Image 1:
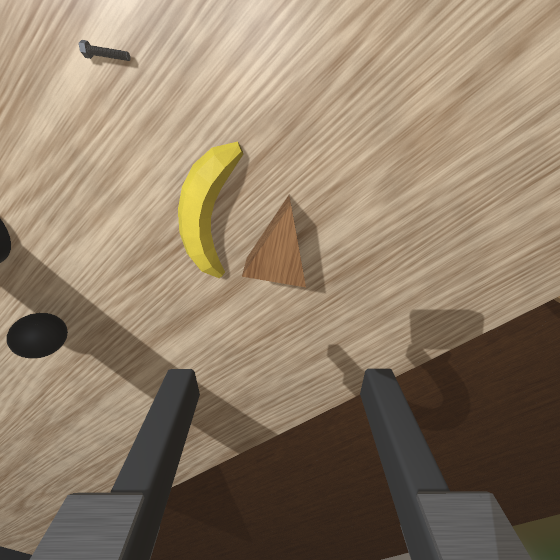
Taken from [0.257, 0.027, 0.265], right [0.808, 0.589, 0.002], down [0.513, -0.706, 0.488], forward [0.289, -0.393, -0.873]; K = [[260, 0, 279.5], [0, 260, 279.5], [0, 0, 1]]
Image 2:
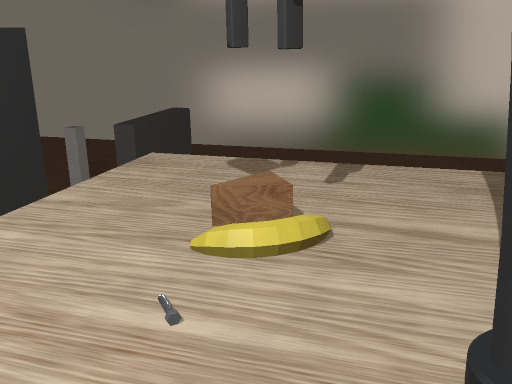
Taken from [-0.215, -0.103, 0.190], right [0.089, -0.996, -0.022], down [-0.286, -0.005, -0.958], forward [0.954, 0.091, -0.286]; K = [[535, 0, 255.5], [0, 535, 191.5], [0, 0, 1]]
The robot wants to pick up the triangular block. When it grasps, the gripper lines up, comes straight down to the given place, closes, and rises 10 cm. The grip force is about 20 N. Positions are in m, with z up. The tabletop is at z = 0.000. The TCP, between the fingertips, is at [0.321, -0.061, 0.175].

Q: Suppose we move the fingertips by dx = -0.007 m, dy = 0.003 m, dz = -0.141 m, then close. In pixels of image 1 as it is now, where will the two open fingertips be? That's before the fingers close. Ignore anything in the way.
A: [232, 256] and [318, 255]

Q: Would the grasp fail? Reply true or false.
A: false

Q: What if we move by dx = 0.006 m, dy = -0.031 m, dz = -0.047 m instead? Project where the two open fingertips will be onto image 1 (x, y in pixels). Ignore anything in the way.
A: [203, 354] and [318, 353]

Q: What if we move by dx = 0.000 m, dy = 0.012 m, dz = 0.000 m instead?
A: [209, 368] and [379, 367]

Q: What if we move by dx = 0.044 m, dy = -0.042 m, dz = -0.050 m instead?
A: [241, 381] and [346, 380]

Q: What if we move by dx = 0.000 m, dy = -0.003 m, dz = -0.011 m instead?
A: [200, 368] and [351, 368]

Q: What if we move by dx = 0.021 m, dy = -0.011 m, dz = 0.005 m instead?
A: [222, 416] and [379, 416]

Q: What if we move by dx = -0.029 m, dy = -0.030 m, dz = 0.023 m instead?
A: [92, 436] and [280, 435]

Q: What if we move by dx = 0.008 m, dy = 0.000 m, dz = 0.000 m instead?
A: [212, 388] and [373, 387]

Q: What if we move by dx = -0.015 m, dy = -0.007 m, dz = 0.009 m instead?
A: [157, 393] and [334, 392]
